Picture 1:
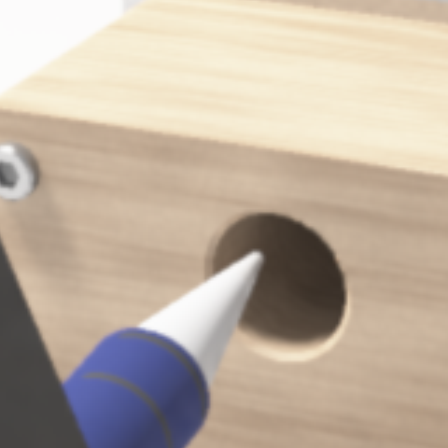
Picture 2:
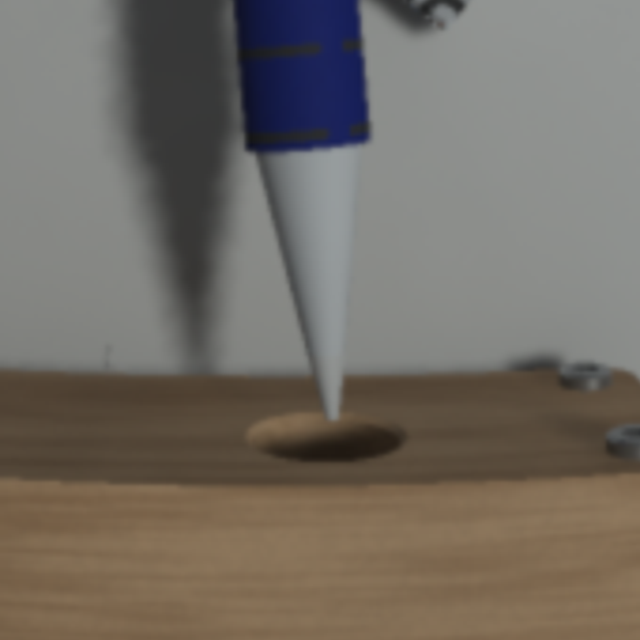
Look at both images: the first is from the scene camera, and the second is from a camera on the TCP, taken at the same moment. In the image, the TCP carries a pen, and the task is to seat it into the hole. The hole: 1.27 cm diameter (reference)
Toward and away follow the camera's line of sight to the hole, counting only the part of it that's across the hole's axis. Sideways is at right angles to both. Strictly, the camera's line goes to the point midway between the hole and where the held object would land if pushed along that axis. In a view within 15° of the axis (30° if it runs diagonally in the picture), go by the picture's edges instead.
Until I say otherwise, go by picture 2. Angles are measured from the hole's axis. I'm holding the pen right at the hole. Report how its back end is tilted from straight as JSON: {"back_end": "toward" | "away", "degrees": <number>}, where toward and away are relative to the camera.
{"back_end": "away", "degrees": 2.7}
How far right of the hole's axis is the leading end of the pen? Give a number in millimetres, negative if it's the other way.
0.5
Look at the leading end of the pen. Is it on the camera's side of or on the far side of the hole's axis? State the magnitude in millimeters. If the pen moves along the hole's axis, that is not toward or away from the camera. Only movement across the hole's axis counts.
Camera's side, 3.5 mm
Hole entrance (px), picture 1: (276, 285)
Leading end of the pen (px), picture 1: (257, 258)
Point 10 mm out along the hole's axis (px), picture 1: (222, 332)
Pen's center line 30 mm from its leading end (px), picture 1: (111, 431)
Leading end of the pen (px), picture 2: (332, 419)
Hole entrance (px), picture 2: (326, 436)
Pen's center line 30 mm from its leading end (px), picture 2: (301, 60)
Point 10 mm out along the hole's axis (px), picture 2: (327, 324)
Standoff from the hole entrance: 2.7 mm
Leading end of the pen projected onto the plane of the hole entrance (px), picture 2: (331, 449)
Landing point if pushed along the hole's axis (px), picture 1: (271, 246)
